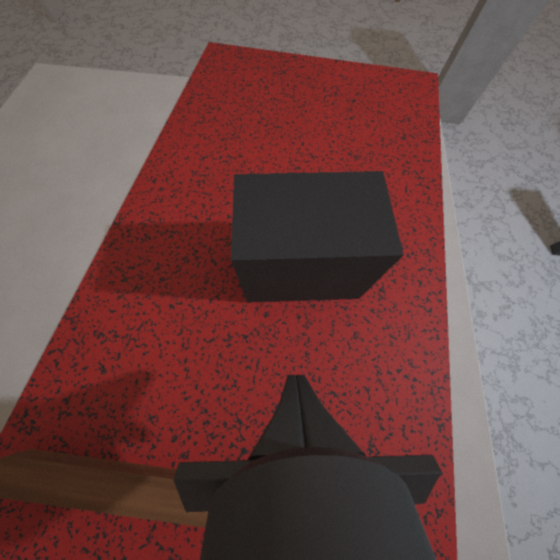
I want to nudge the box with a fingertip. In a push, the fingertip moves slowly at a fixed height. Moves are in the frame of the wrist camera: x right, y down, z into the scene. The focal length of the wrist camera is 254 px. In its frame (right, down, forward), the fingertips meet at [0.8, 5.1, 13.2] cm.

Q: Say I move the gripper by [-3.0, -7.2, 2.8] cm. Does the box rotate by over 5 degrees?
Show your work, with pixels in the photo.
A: The push goes from [295, 376] to [245, 246].
In the photo, it goes mostly up.
The center of mass is at [305, 245]. Projected to the push's height, it's at [310, 223].
The push's line passes left of the center of mass.
Pushing up, left of the center of mass, turns it clockwise.
Answer: Yes.
